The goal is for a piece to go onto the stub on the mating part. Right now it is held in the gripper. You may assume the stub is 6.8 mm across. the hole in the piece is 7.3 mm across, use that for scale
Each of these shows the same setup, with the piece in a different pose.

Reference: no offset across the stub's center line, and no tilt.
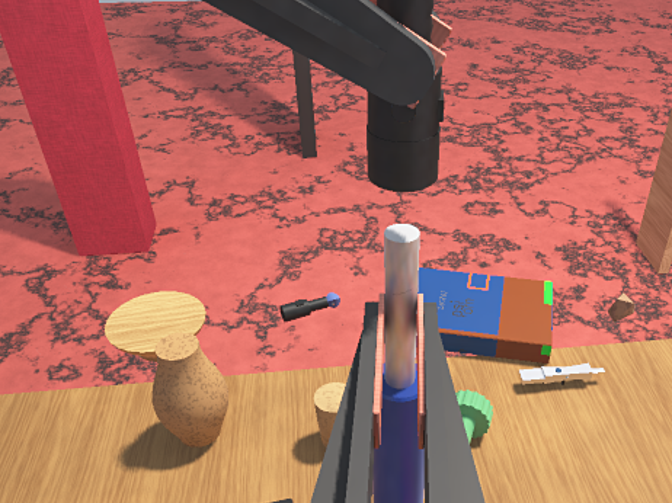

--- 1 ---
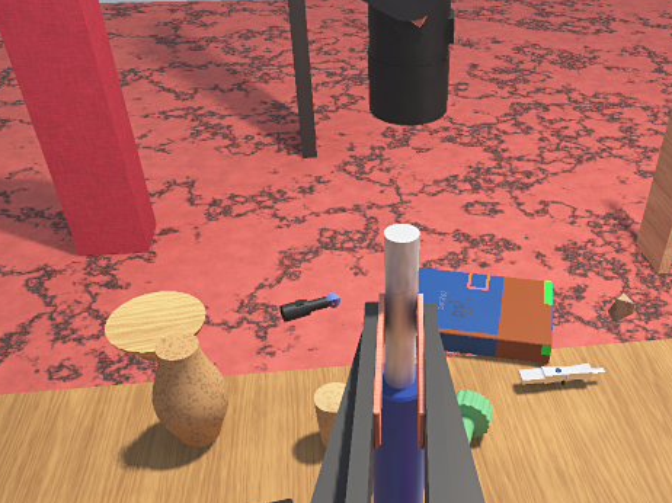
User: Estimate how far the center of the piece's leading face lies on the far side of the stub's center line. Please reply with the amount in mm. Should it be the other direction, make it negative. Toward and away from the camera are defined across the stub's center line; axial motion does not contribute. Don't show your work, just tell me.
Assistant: -3.6
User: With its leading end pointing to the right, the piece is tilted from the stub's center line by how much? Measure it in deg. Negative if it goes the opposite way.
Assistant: 0
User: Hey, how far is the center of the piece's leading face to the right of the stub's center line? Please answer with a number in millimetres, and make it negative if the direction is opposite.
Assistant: 0.7
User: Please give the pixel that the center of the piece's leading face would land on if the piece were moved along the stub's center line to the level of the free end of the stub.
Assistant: (405, 243)
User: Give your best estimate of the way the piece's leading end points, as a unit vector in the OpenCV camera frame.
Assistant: [-0.01, 0.74, 0.67]

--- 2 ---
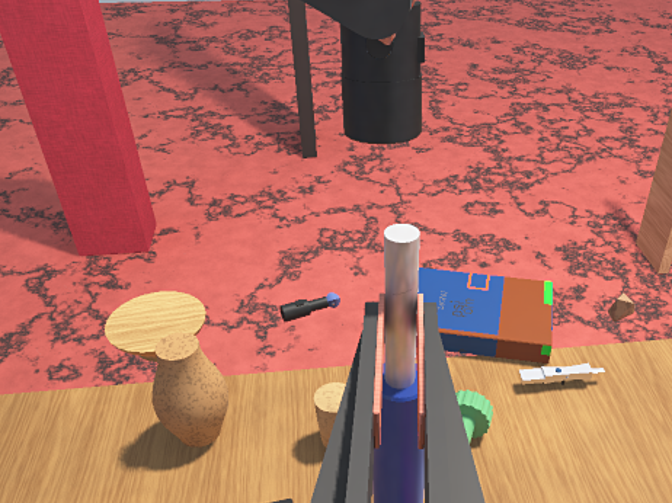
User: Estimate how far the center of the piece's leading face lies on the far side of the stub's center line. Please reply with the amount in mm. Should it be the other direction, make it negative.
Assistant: -5.6
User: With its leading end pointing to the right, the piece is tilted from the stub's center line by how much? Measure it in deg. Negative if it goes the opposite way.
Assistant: 1
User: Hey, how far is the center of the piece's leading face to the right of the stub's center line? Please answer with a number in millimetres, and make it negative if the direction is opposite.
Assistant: -3.4
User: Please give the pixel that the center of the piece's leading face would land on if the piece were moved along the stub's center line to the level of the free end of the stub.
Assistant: (383, 248)
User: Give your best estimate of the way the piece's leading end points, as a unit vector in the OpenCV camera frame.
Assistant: [0.00, 0.85, 0.53]

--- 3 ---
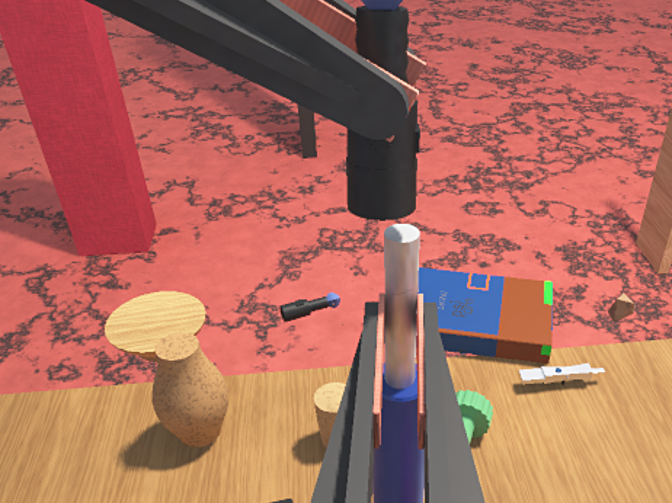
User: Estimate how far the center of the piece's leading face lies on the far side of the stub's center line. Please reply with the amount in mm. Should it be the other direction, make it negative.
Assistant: -0.4
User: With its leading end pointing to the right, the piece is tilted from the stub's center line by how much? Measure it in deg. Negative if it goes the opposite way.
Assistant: 0
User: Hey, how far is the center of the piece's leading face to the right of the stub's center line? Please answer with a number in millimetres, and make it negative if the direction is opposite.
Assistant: -3.8
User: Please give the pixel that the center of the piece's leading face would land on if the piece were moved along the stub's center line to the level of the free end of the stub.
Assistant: (381, 233)
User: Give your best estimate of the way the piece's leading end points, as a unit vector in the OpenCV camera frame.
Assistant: [-0.02, 0.86, 0.51]

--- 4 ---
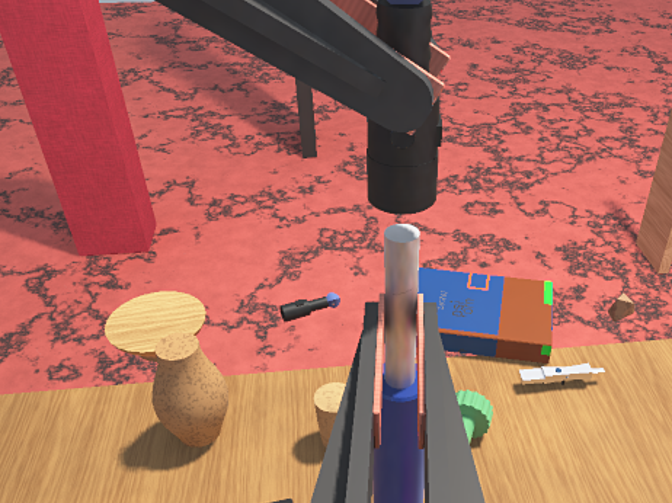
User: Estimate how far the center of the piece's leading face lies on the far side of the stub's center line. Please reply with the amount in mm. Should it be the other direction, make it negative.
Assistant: 0.1
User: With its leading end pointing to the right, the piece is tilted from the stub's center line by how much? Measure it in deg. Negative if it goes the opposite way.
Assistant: 0
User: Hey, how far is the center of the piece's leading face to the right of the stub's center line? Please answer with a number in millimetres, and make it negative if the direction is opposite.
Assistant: -0.1
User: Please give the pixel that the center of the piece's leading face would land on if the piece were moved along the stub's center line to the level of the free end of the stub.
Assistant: (401, 232)
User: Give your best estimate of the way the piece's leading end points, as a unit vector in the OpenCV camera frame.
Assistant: [-0.02, 0.77, 0.64]

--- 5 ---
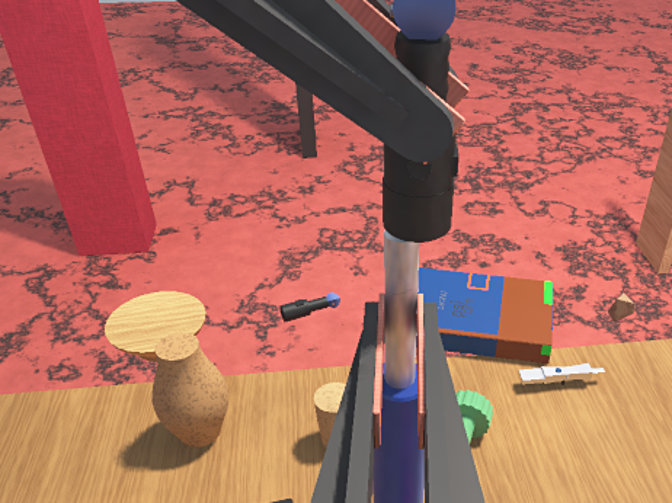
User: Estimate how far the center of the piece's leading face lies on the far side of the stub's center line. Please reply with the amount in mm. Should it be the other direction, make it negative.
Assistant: -2.3
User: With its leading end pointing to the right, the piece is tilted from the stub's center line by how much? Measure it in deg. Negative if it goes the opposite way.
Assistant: 0
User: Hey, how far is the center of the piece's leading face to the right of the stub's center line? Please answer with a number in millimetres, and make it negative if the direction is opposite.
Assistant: 2.8
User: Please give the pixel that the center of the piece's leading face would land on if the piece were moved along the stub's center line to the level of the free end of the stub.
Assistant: (416, 239)
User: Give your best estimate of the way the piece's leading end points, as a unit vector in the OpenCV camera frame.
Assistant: [-0.02, 0.76, 0.65]

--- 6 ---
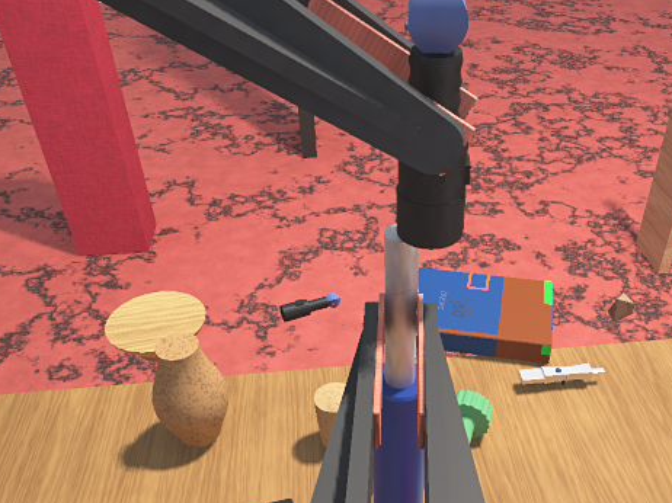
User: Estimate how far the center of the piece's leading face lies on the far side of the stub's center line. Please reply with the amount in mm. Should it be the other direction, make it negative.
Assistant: -0.4
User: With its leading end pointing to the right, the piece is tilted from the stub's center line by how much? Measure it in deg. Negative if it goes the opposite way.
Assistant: 1
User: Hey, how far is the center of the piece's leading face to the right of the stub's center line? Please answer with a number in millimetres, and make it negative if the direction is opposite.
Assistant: 5.3
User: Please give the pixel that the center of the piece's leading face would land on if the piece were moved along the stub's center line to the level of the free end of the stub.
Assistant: (429, 234)
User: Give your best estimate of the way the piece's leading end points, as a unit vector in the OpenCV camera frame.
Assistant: [-0.01, 0.77, 0.64]

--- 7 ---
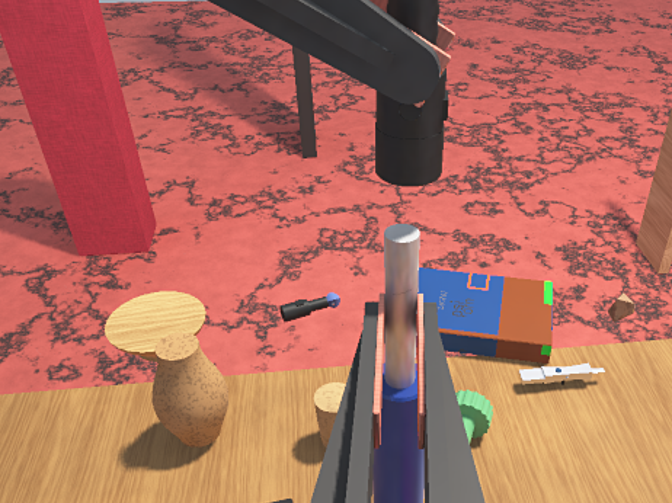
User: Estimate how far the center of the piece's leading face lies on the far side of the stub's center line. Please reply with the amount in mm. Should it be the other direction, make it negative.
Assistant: 7.2
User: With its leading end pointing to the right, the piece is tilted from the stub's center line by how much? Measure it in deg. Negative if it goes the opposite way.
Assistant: 0
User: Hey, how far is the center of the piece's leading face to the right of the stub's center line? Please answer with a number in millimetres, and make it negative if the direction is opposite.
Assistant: 1.1
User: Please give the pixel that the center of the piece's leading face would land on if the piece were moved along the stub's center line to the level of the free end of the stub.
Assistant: (407, 213)
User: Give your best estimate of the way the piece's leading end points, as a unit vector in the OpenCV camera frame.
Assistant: [-0.03, 0.78, 0.62]
